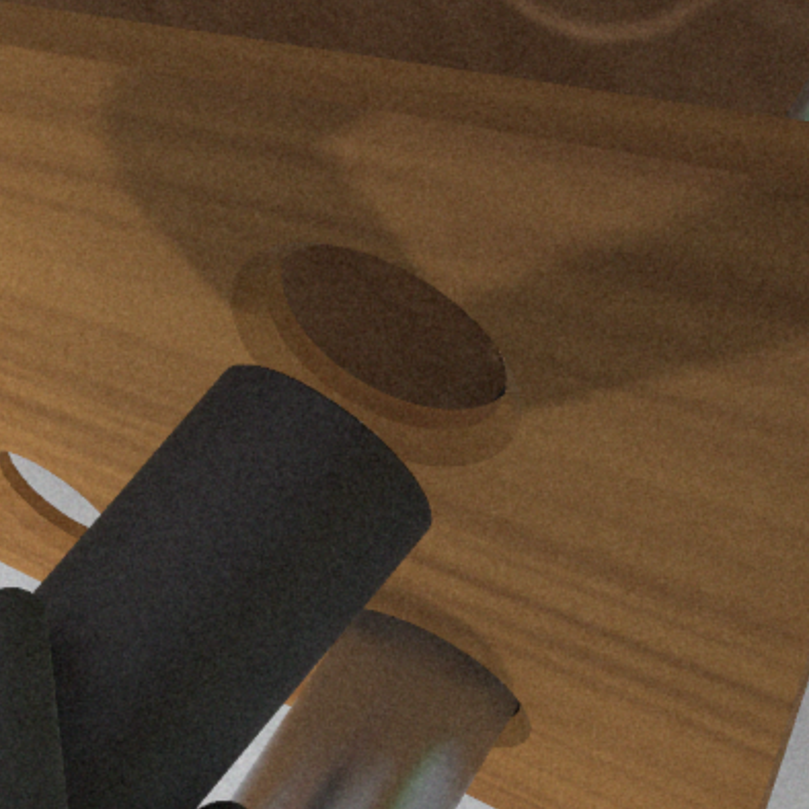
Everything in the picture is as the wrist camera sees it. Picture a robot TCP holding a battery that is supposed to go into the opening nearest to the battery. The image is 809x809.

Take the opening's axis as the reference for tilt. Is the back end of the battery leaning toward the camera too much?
No
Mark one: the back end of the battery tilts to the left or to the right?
left
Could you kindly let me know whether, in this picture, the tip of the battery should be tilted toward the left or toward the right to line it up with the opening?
The tip should be tilted toward the left.
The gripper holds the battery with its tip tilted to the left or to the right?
The tip is tilted to the right.
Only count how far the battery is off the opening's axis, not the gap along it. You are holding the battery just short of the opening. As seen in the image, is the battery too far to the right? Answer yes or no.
Yes
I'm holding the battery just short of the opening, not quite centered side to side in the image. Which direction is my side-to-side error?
Rightward.
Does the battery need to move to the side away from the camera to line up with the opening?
No
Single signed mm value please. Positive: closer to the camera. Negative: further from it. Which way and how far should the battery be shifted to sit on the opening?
1
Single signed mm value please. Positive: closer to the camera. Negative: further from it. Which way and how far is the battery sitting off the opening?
-1
